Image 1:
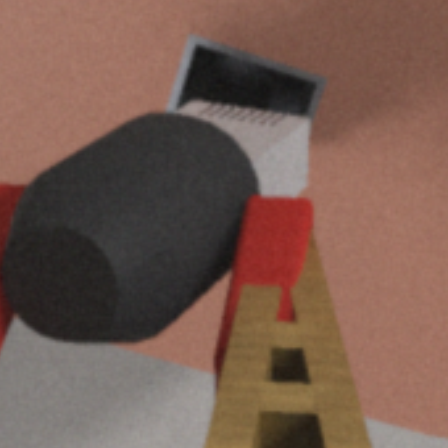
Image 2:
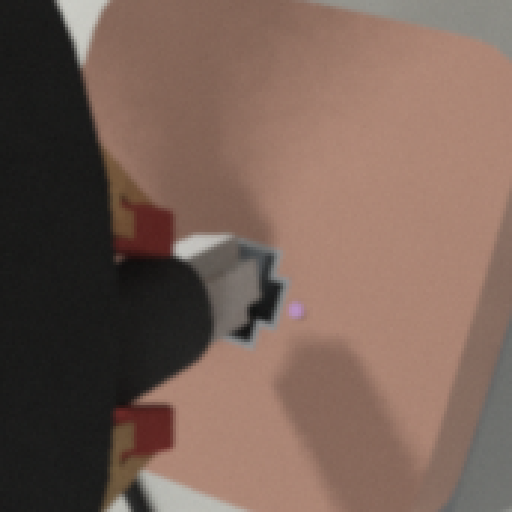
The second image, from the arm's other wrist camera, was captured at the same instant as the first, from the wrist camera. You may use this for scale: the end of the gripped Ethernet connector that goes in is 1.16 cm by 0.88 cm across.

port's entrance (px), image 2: x=239, y=291
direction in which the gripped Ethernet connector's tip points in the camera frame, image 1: [0.28, -0.33, 0.90]
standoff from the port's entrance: 8.6 mm

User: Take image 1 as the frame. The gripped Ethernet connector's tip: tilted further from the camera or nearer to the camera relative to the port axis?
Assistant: further

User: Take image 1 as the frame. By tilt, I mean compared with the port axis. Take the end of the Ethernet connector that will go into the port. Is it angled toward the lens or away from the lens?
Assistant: Away from the lens
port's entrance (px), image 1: x=245, y=96
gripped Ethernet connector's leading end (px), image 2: x=221, y=278
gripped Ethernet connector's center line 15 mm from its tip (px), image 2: x=162, y=309
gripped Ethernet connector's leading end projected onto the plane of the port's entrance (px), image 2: x=246, y=282
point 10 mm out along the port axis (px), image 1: x=237, y=137

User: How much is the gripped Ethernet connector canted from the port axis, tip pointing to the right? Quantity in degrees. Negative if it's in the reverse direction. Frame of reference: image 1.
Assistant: +19

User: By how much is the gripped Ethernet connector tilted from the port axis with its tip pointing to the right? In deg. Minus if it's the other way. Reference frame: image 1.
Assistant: +19

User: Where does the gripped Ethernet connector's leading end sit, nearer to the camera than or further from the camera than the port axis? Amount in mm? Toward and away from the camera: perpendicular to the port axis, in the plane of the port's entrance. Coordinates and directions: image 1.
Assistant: 0.8 mm further

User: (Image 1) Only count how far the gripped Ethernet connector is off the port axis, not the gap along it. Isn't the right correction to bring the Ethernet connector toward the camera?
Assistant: Yes

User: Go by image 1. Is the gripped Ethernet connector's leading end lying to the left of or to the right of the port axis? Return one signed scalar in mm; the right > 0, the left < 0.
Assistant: +1.4

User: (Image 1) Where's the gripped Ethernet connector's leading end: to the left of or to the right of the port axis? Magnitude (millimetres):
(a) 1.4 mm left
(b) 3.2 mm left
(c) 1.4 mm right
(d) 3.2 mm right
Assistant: c

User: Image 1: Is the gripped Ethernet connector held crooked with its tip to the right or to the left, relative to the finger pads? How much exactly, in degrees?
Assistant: 16° right
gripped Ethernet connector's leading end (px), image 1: x=251, y=142

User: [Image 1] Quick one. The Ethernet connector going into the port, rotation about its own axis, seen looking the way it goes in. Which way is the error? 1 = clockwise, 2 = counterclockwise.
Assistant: 2

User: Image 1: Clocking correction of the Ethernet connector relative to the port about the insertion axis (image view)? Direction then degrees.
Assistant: CW 17 deg
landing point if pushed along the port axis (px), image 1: x=258, y=107

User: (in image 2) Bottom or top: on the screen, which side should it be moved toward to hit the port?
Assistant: bottom

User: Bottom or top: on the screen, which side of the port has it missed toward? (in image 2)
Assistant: top
